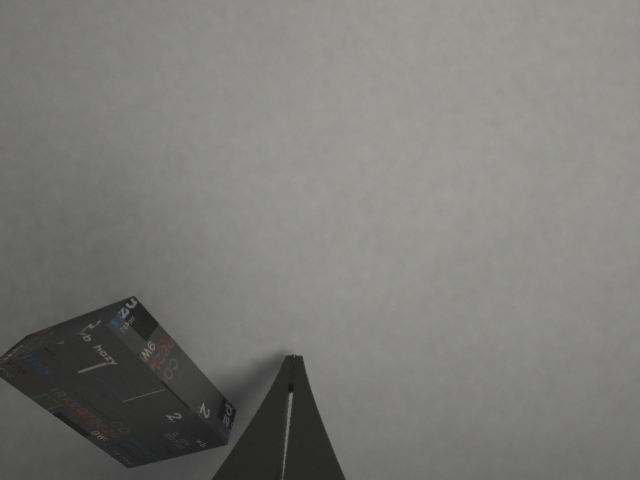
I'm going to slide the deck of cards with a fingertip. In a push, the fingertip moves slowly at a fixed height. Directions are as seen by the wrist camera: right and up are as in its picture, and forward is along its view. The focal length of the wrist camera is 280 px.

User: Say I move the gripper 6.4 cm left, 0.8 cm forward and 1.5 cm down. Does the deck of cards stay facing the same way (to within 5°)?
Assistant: Yes.

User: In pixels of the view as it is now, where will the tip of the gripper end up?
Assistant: (166, 383)

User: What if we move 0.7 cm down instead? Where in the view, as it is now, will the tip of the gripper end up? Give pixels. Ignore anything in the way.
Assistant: (294, 373)

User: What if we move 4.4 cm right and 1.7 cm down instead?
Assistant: (389, 396)
